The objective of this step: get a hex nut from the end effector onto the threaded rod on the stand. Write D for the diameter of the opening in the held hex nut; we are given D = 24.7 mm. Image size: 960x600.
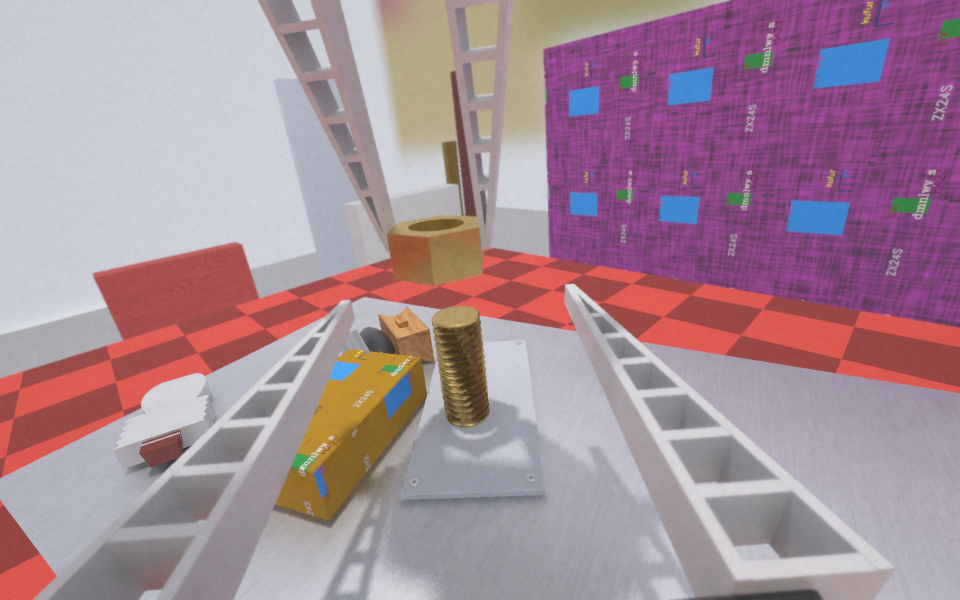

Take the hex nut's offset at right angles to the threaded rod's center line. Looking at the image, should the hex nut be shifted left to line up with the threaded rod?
No
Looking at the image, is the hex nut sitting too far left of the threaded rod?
Yes
